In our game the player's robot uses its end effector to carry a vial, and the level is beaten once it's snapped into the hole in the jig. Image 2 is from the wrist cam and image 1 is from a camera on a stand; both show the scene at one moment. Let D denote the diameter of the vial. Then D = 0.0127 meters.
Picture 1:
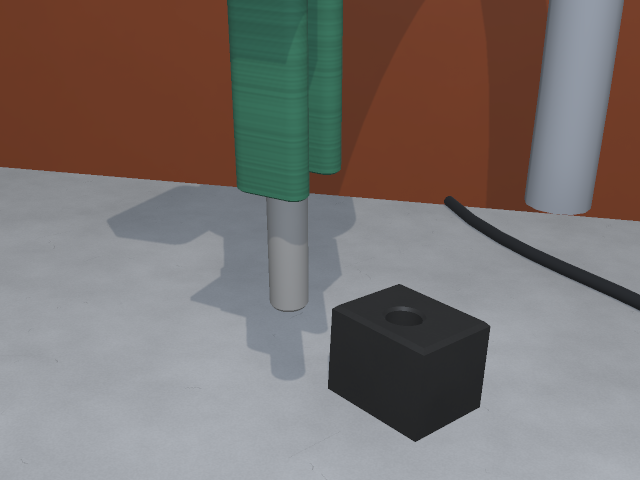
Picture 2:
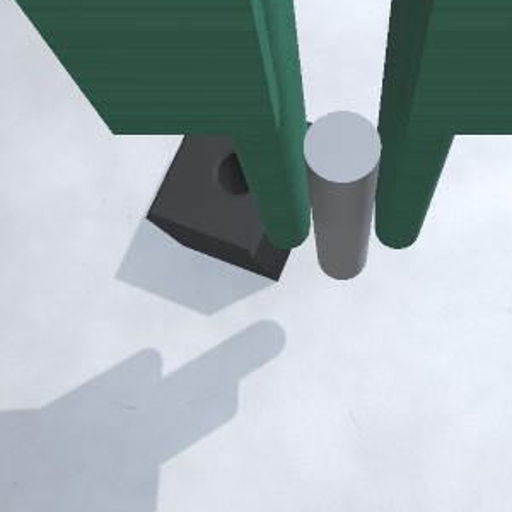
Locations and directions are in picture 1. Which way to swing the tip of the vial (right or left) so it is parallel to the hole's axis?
Left
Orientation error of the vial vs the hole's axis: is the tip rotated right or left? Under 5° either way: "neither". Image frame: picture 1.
neither
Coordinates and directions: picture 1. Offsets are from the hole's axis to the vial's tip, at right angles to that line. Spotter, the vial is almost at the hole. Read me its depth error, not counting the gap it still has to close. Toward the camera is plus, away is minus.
+18.2 mm
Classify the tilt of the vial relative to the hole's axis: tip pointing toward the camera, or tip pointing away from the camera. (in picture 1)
Away
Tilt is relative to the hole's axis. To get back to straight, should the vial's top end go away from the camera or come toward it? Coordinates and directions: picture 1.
Away
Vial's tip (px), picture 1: (289, 302)
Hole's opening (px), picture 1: (404, 316)
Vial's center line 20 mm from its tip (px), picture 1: (288, 248)
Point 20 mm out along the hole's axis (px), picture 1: (408, 263)
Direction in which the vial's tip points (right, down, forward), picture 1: [0.00, 0.88, 0.47]
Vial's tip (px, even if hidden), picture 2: (342, 256)
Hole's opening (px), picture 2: (238, 171)
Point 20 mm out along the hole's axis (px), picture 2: (218, 145)
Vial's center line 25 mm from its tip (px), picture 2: (342, 229)
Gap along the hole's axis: 10.8 mm
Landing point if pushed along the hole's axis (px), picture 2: (347, 266)
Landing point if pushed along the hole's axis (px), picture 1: (288, 332)
